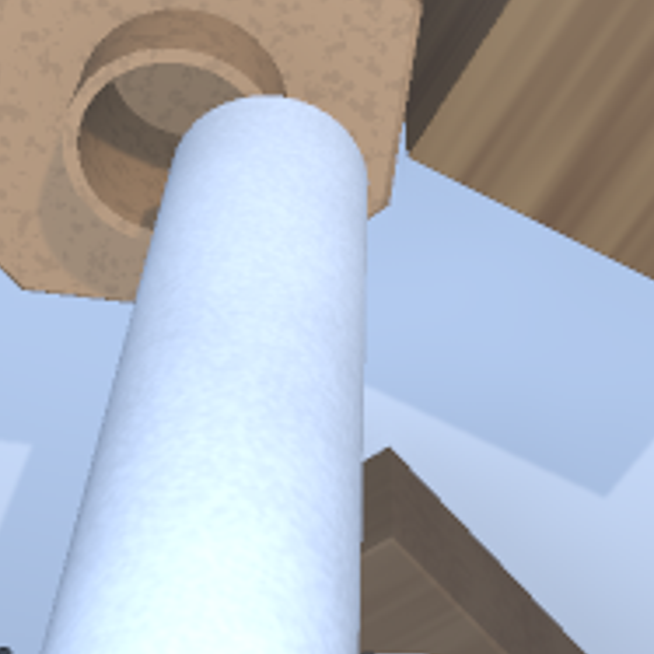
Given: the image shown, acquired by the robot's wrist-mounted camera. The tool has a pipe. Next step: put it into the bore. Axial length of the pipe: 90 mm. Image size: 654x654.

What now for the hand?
Move the pipe 10.5 mm left and 1.7 mm away from the camera. Then guide it straight in.

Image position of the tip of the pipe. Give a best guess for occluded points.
(268, 185)

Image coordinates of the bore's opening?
(172, 150)

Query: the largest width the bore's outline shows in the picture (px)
191

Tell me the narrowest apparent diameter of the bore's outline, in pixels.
168

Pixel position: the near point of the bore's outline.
(185, 64)

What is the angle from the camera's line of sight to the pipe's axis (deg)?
28

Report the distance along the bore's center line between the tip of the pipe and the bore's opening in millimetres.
7.4 mm

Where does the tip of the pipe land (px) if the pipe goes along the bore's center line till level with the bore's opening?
(271, 152)

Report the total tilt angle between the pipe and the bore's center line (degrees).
1
